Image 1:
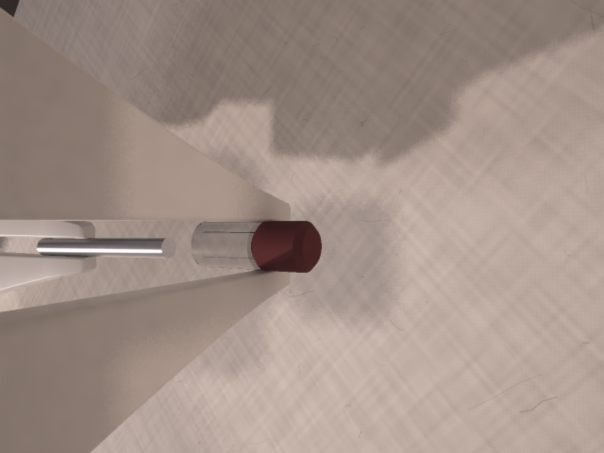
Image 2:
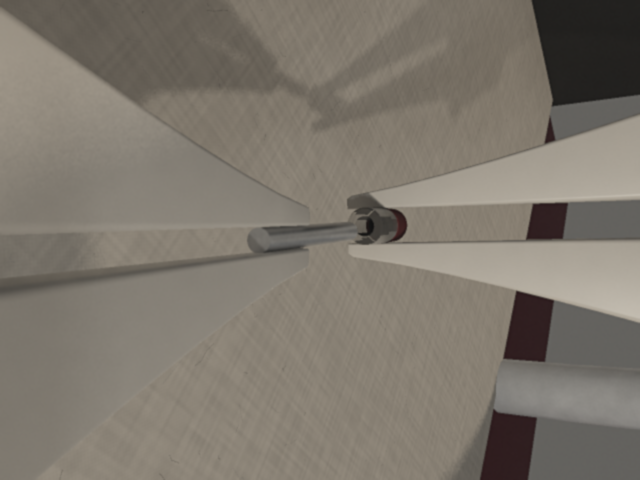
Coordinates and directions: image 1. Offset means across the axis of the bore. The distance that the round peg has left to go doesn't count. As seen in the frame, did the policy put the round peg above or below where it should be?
Below
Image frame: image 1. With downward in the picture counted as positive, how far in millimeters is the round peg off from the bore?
+1.1 mm
